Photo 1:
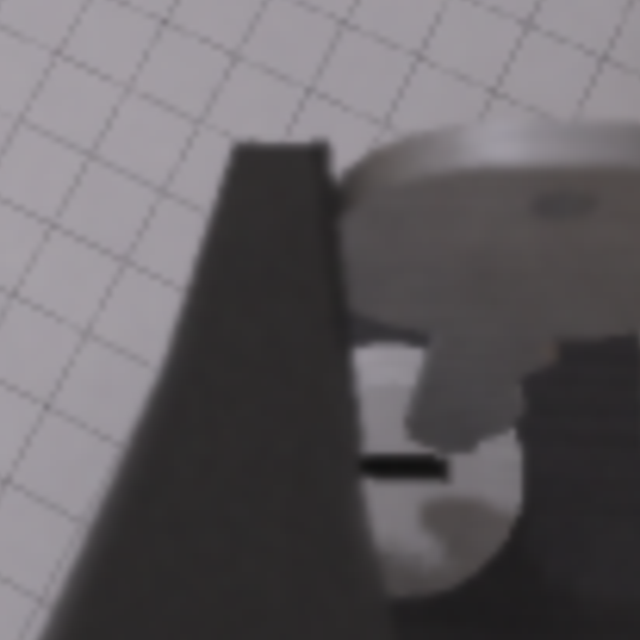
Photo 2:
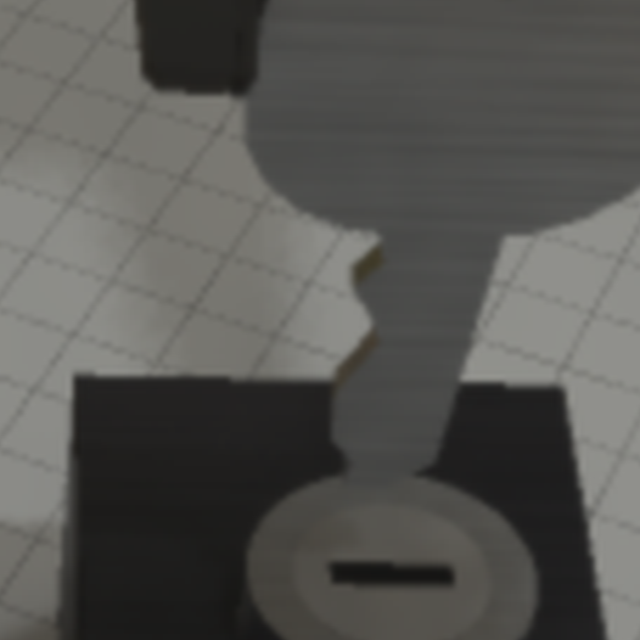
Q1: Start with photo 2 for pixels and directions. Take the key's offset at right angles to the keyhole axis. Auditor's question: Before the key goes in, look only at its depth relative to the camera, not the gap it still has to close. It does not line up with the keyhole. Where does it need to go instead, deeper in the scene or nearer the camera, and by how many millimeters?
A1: Deeper in the scene, 1.4 mm
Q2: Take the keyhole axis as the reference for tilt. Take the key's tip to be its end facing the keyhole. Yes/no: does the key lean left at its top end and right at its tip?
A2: no
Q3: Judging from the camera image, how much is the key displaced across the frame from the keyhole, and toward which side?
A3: 3.5 mm toward the left
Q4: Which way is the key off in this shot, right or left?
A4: It's off to the left.
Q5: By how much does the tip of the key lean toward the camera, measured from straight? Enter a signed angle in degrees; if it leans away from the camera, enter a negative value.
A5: -8.7°
